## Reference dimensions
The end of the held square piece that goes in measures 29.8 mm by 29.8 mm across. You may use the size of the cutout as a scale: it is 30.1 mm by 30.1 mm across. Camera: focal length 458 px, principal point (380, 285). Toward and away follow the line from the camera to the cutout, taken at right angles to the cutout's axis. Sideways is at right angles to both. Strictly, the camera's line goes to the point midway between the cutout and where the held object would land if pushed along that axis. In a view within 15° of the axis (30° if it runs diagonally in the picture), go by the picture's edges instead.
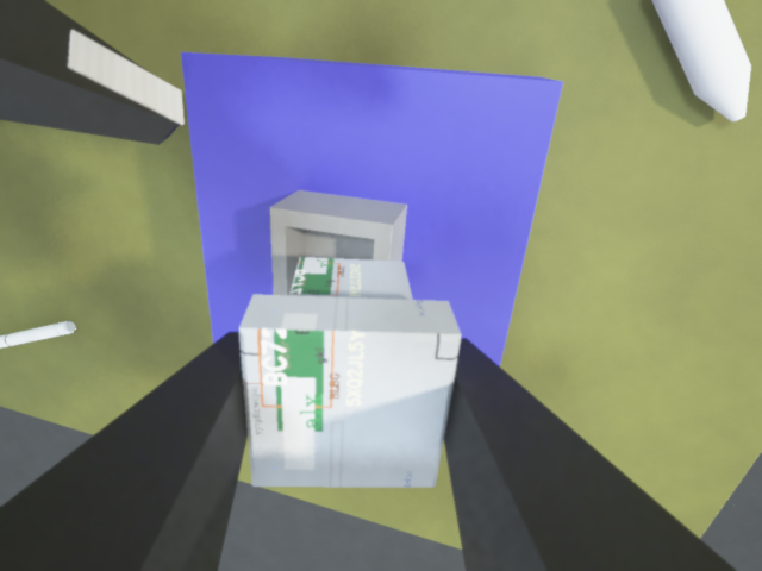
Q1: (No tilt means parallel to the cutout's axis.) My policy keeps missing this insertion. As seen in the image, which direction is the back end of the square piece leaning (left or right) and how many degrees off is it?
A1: Right, 14 degrees
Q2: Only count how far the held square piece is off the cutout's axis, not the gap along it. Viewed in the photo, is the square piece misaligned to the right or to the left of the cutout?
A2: Right
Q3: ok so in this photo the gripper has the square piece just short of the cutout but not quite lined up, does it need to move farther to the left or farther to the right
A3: farther to the left
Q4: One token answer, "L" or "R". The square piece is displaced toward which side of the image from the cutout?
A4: R
